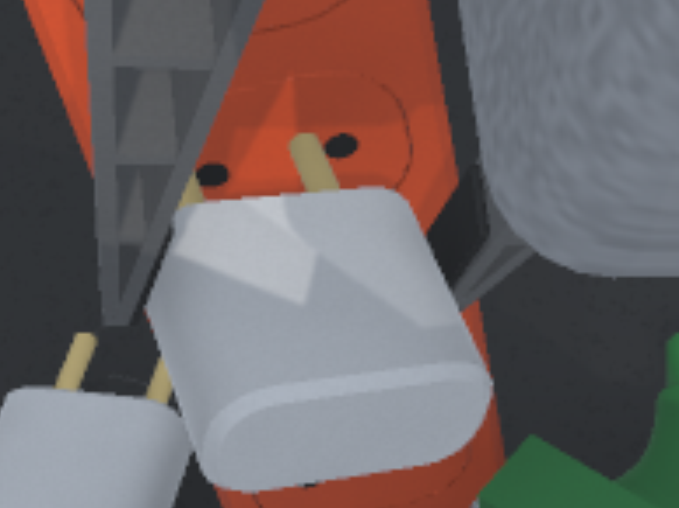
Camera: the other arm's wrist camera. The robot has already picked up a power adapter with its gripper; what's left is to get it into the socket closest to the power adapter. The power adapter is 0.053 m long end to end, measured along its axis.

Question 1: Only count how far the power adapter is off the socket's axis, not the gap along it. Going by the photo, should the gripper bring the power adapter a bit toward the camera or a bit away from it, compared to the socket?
A bit away from the camera, 9.6 mm.
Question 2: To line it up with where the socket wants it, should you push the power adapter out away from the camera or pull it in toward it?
Push out
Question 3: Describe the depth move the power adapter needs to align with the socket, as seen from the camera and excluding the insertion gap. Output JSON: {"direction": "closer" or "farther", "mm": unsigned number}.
{"direction": "farther", "mm": 9.6}
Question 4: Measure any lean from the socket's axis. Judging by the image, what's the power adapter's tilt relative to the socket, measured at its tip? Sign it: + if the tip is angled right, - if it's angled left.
-7°
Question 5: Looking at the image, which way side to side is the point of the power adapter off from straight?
Left
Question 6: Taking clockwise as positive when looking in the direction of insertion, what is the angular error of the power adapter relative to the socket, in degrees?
19°
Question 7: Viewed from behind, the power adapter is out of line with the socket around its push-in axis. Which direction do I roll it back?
Counterclockwise
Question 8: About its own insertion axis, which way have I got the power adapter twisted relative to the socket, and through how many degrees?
Clockwise, through 19 degrees.
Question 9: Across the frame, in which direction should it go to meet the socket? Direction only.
right
